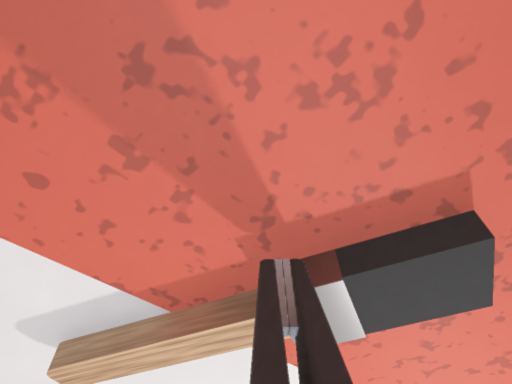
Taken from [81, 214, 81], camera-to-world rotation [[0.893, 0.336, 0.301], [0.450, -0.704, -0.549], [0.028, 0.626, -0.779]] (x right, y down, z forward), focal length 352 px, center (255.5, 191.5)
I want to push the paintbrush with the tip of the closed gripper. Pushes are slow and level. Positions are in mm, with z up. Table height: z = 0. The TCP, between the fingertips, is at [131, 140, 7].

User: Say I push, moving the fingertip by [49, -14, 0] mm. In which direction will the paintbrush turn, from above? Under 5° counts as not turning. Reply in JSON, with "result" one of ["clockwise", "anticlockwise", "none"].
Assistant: {"result": "clockwise"}
